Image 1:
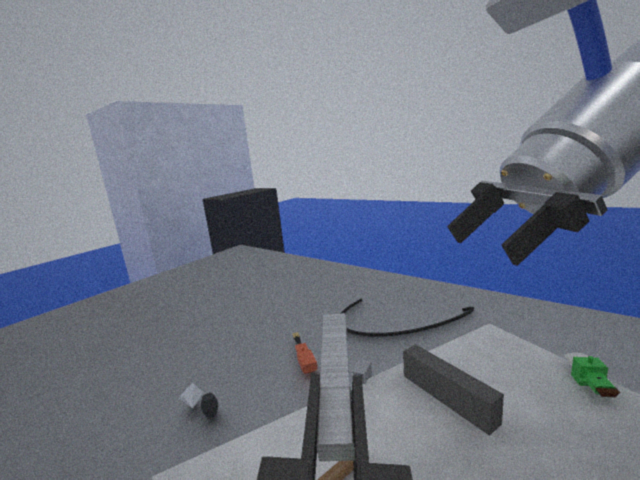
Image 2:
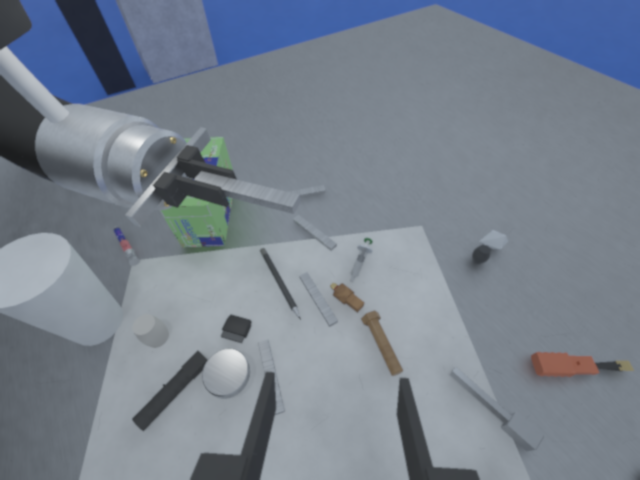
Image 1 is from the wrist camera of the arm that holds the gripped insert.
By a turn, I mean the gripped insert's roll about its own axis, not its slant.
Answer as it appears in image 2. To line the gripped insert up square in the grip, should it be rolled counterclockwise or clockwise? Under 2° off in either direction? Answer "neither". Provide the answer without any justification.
counterclockwise
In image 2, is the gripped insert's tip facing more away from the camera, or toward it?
toward
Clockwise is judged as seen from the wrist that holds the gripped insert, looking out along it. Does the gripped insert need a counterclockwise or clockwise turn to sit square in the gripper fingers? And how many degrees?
clockwise, 5°
